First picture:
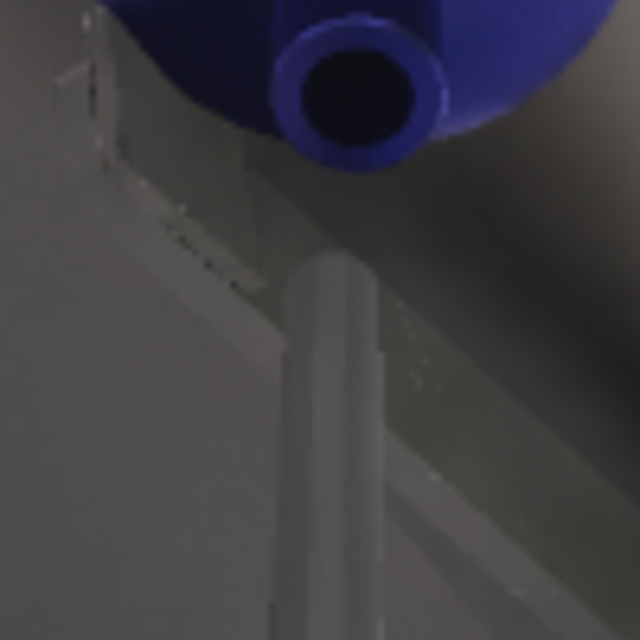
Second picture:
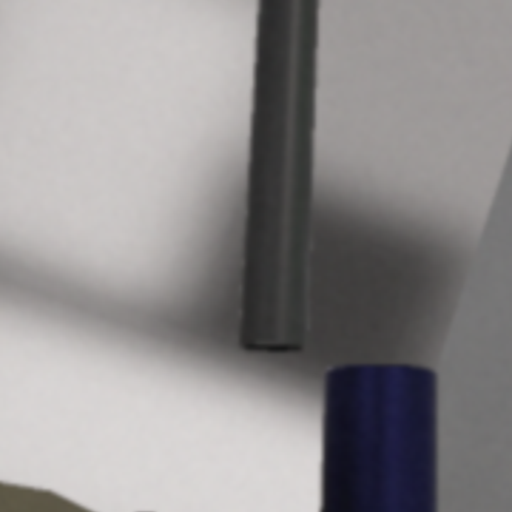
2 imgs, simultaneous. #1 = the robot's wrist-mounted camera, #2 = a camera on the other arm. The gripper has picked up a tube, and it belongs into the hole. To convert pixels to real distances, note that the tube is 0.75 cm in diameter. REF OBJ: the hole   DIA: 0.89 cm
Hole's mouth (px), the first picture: (357, 98)
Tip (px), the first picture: (332, 291)
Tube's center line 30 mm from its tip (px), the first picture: (327, 533)
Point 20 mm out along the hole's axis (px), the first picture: (357, 238)
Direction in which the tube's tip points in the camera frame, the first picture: [0.02, -0.52, 0.85]
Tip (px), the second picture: (272, 348)
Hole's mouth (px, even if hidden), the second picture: (380, 370)
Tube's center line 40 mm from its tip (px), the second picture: (288, 13)
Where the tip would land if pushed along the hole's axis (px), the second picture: (272, 354)
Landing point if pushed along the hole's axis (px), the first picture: (332, 286)

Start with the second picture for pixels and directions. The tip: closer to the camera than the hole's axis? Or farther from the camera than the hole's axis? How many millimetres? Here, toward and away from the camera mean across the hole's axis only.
Closer, 12.5 mm

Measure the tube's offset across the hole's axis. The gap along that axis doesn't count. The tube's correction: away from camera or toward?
Away from the camera.

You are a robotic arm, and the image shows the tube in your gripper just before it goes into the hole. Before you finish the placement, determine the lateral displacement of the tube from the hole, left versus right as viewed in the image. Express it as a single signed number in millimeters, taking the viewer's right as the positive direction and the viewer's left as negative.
-12.4 mm

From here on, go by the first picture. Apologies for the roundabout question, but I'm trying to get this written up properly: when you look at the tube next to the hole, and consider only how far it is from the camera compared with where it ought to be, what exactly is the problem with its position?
It's too far from the camera

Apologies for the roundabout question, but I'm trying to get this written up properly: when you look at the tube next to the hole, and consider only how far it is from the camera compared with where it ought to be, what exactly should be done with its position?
Move it closer to the camera
